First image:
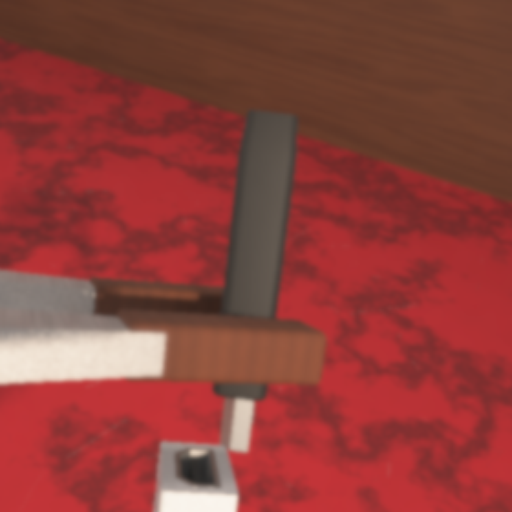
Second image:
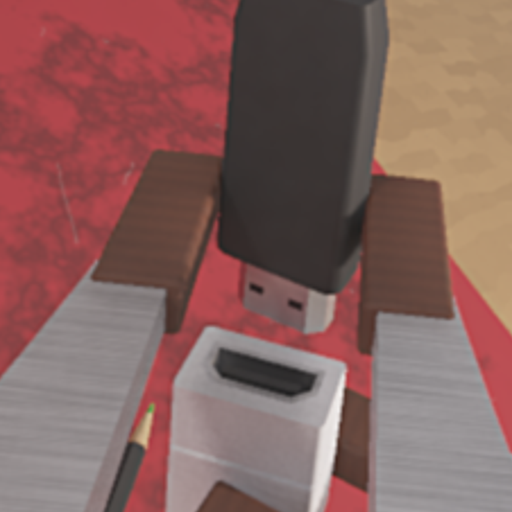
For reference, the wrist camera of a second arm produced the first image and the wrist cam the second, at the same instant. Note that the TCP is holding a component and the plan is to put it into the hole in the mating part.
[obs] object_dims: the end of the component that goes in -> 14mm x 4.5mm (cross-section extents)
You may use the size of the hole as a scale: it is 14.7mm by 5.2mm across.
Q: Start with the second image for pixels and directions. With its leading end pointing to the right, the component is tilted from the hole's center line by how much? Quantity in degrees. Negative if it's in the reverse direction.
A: 0

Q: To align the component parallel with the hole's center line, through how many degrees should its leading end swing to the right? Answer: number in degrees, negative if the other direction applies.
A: 0

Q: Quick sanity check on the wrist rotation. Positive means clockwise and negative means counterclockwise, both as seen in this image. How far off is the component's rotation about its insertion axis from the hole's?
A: 10°

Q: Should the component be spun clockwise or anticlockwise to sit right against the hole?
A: anticlockwise

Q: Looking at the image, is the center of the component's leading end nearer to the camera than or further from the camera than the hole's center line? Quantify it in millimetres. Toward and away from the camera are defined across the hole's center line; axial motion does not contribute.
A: Further, 6 mm

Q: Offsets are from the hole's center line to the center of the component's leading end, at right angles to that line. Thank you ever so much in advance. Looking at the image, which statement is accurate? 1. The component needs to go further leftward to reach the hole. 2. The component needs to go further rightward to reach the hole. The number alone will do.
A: 1

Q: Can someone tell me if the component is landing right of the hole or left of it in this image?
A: It's landing right of it.
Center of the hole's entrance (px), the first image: (196, 466)
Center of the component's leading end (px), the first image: (235, 436)
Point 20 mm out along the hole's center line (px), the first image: (209, 348)
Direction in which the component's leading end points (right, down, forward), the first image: [-0.12, 0.97, 0.19]
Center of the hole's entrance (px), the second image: (262, 374)
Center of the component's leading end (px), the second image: (281, 312)
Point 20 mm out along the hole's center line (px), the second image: (274, 251)
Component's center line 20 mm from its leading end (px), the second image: (294, 190)
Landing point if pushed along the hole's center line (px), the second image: (277, 344)
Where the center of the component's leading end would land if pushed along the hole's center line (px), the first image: (232, 469)
